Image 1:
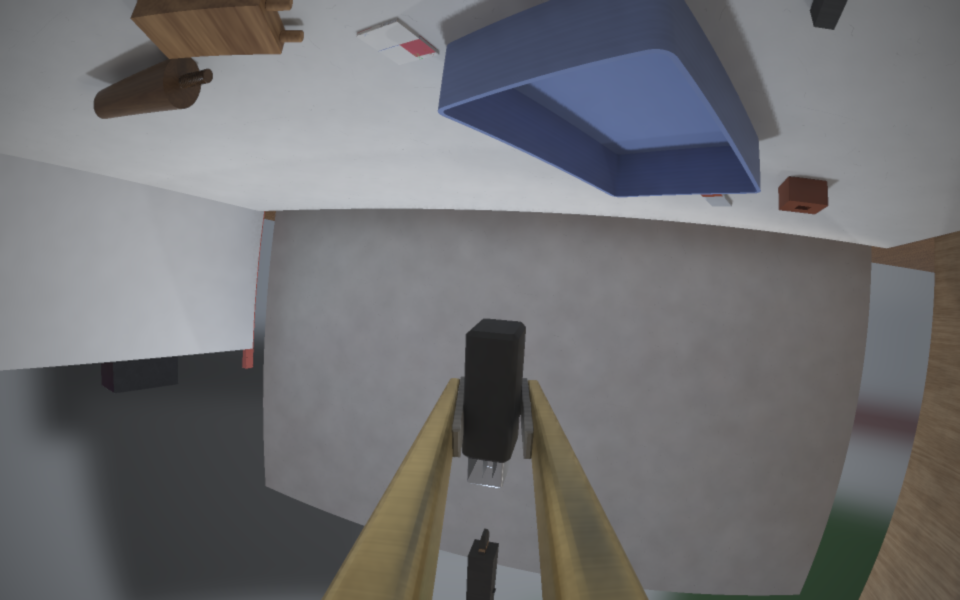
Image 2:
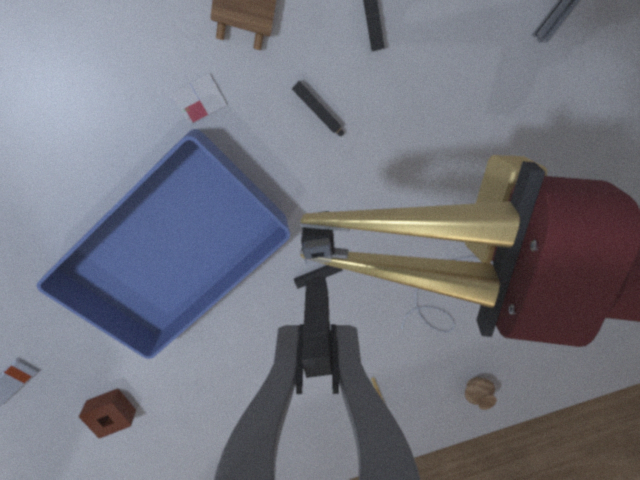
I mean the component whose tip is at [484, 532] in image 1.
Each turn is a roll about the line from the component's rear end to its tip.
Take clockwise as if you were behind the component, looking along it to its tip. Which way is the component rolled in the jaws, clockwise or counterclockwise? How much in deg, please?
counterclockwise, 9°
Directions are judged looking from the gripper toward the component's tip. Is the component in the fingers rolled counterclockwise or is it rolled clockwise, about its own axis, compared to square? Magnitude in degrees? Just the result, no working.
counterclockwise, 9°
